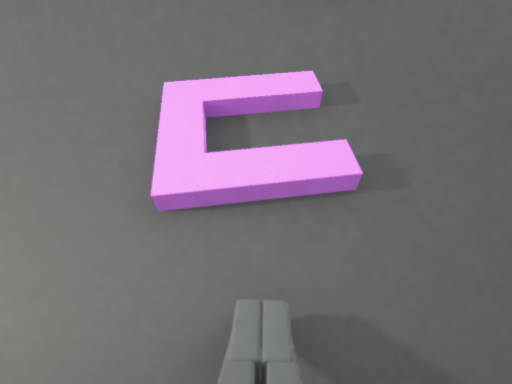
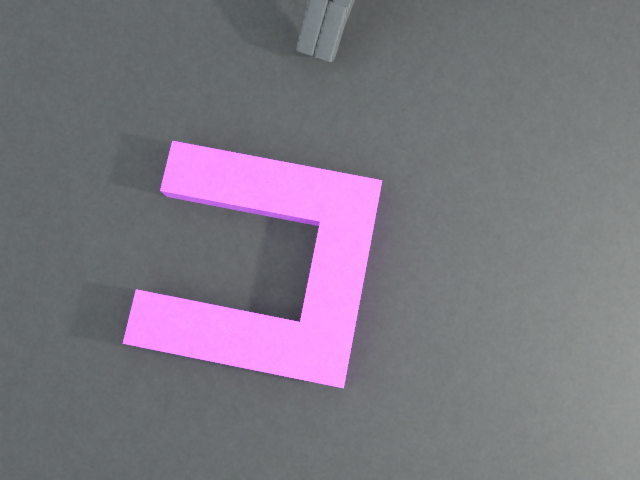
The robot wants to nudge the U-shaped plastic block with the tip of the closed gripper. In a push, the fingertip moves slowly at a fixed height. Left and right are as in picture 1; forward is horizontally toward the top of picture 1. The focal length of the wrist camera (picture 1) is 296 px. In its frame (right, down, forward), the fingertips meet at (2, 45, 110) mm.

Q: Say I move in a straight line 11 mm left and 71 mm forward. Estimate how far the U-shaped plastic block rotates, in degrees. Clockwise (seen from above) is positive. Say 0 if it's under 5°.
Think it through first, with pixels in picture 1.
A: The push goes from (261, 312) to (239, 171).
In picture 1, it goes mostly up.
The center of mass is at (236, 130).
The push's line passes through the center of mass.
Pushing up, through the center of mass, slides it with almost no turn.
Answer: 0

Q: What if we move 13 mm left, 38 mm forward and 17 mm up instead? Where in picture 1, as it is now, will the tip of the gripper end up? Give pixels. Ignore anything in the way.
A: (228, 203)

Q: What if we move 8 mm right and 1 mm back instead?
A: (283, 314)

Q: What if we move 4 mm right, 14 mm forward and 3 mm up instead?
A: (271, 272)

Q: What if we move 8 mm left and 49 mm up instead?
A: (228, 249)

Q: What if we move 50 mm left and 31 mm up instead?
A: (91, 279)
